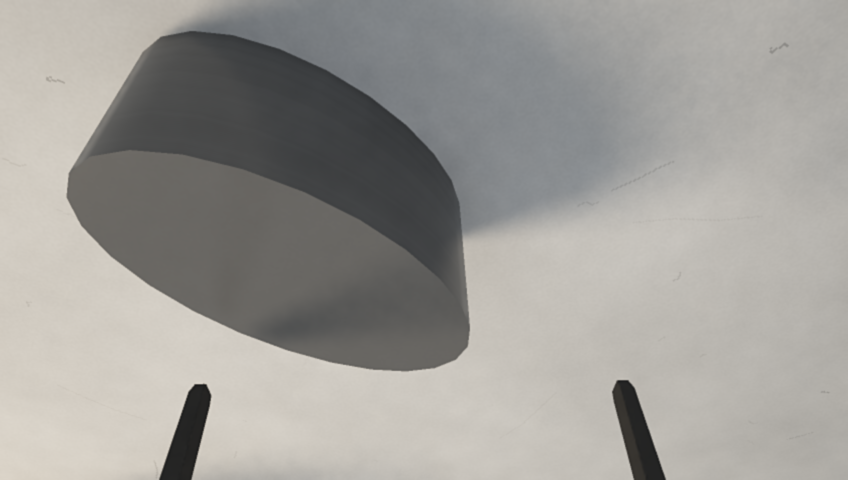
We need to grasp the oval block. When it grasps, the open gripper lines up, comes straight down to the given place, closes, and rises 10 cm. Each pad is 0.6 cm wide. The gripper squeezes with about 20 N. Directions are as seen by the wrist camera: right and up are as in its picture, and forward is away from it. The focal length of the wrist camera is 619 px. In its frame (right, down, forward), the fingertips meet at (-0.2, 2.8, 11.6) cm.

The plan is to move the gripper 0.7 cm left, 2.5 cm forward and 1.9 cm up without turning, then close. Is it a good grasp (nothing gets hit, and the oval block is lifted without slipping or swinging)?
No

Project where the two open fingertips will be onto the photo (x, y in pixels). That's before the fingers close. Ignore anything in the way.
(218, 281) and (550, 279)

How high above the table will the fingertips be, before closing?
1.5 cm

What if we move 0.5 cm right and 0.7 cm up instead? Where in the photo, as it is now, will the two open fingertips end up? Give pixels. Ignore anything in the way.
(233, 353) and (638, 350)

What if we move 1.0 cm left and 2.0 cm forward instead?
(194, 367) and (540, 364)
